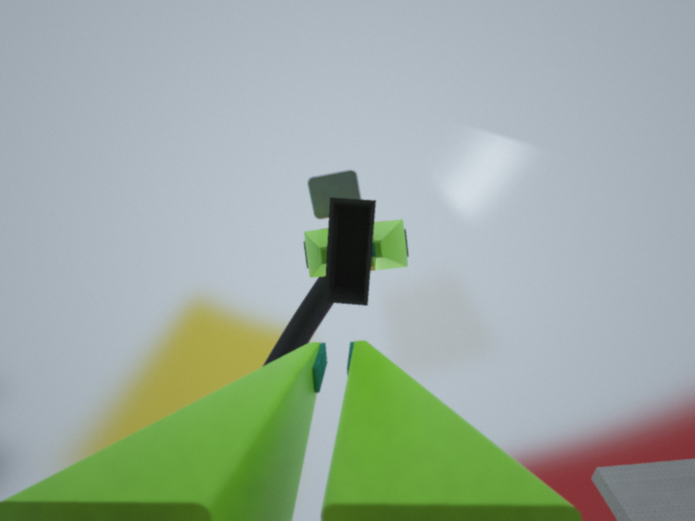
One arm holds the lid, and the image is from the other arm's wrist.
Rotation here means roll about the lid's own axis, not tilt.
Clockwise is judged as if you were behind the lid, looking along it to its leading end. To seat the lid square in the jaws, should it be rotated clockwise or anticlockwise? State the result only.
clockwise

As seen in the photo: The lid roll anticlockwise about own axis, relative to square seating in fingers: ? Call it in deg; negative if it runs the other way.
-11

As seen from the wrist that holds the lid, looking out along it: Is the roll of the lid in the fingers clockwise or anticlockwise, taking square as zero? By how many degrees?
anticlockwise, 11°

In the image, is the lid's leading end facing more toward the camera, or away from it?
toward

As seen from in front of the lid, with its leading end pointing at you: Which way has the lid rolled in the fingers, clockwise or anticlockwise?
clockwise
